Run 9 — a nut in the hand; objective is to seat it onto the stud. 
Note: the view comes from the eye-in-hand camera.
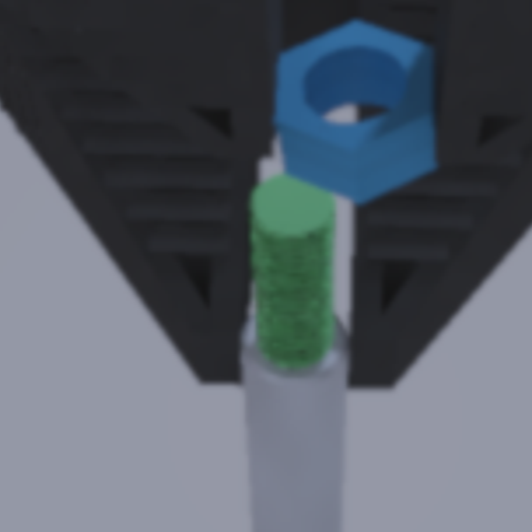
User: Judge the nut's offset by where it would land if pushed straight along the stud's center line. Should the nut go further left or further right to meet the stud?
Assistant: left
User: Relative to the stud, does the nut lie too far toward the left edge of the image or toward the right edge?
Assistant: It lies too far toward the right edge.
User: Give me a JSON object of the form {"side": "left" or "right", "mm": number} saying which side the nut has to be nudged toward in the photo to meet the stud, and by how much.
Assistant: {"side": "left", "mm": 6.0}
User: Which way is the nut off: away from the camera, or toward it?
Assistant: toward
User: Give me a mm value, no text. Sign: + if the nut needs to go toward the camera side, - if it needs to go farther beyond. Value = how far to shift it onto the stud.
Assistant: -1.8
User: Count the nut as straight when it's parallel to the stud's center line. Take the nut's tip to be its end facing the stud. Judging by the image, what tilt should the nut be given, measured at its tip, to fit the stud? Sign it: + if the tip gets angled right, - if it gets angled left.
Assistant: -6.4°
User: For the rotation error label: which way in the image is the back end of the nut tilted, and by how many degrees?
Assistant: Left, 6.4°
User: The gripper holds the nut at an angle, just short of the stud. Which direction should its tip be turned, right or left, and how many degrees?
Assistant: Left, 6.4 degrees
